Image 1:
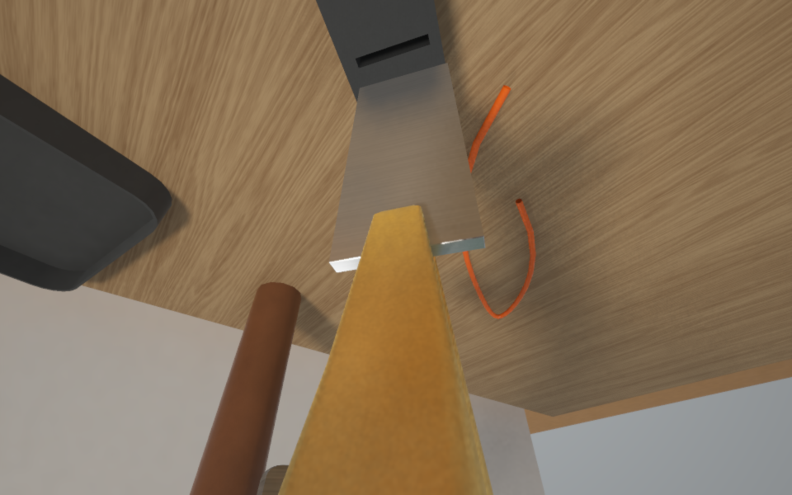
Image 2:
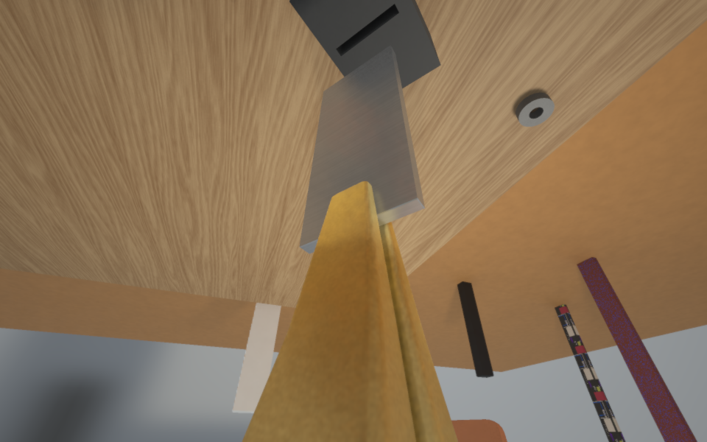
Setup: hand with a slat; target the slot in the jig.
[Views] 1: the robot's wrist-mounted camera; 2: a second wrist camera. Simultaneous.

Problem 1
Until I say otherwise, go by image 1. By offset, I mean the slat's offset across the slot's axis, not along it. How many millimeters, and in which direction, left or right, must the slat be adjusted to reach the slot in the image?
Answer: 5 mm, left
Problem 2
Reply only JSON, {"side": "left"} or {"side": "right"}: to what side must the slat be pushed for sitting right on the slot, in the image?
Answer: {"side": "left"}
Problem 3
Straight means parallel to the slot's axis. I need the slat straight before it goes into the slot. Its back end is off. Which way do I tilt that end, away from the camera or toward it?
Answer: Toward the camera.
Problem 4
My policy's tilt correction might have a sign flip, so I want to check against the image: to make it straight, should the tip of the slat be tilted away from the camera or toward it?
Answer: The tip should be tilted away from the camera.
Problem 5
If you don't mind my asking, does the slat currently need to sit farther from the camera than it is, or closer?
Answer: farther
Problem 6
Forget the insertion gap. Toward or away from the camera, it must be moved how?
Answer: Away from the camera
